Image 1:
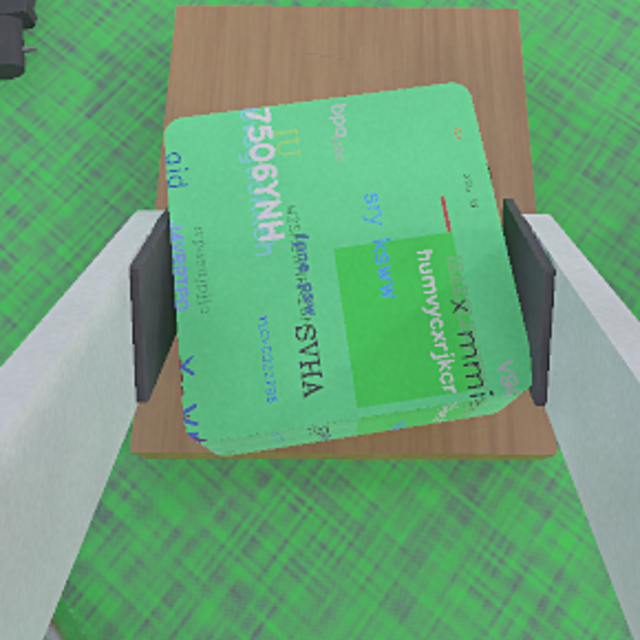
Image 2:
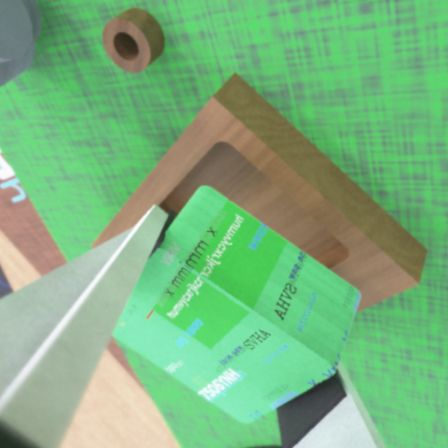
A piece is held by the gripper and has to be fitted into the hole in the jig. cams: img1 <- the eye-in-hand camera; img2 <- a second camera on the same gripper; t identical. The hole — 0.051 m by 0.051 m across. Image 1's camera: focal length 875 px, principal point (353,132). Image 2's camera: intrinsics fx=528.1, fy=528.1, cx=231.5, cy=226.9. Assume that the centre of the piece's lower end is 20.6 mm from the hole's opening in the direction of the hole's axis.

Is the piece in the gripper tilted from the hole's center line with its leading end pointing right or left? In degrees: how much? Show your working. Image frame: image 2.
Leading end at (243,283)
20 mm back along its center line: (212,338)
If it were straight, that would be at (212,338)
The difference has a component of 0.0 px left
At about 3.91 px/mm, that's 0.0 / 3.91 = 0.0 mm
Its tail end leans asin(0.0 / 20) = 0° that way
Answer: 0 degrees

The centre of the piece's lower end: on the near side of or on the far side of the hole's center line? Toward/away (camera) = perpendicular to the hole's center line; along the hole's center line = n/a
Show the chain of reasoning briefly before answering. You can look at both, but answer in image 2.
Image 2: leading end at (243,283), hole at (241,235)
Image 1: leading end at (339,286), hole at (369,273)
Let g be the gap along the axis, d the offset away from image 2's camera, and s the offset to the right in image 2
s ≈ 7.7 mm
In image 2 it looks 11.2 mm out along the axis: 0.75 g + 0.66 d - 0.02 s = 11.2
In image 1 it looks -2.8 mm out along the axis: 0.27 g + 0.89 d - 0.36 s = -2.8
Solving: g = 20.7 mm, d = -6.3 mm
Answer: near side

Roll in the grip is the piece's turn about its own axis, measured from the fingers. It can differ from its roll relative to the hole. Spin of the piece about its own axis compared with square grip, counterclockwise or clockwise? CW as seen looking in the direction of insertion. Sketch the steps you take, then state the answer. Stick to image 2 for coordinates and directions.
Across its leading end, its midline runs from (170,233) to (314,332)
Square in the fingers, that would run from (176,227) to (306,336)
So it's rolled about 9° counterclockwise
Answer: counterclockwise

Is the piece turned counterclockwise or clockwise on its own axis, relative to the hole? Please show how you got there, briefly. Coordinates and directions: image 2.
Across its leading end, its midline runs from (170,233) to (314,332)
Matched to the hole, that would run from (176,227) to (306,336)
So it's rolled about 9° counterclockwise
Answer: counterclockwise
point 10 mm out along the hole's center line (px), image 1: (370,259)
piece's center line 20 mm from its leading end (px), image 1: (339,252)
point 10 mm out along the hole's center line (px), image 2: (228,256)
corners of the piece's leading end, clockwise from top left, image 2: (202,181), (365,295), (273,361), (145,274)
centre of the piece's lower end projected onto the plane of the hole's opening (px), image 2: (269,236)
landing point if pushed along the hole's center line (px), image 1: (339,313)
